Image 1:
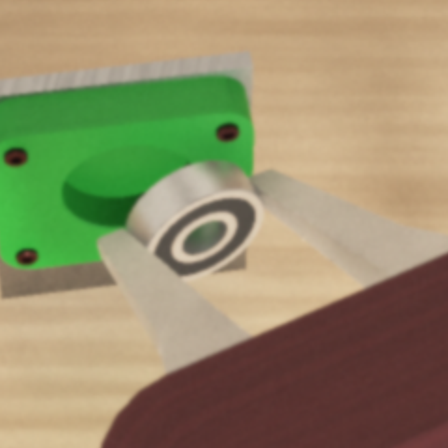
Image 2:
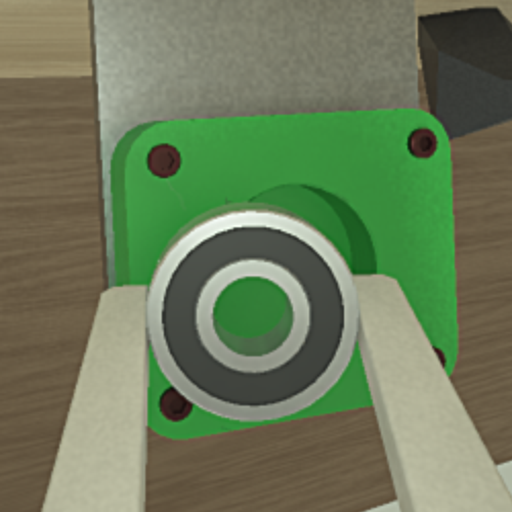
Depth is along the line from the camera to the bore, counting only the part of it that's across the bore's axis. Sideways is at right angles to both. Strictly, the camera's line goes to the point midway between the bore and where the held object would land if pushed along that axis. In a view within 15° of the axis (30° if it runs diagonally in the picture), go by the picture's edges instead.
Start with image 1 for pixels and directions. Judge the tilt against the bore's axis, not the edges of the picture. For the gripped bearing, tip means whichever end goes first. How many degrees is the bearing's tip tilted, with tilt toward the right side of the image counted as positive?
-18°
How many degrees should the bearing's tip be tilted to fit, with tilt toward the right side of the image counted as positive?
18°
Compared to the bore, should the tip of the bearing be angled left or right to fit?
Right.
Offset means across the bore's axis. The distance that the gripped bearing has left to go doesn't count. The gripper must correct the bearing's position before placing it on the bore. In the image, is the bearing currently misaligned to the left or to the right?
To the right
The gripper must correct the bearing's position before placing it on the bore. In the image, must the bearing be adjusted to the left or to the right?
To the left
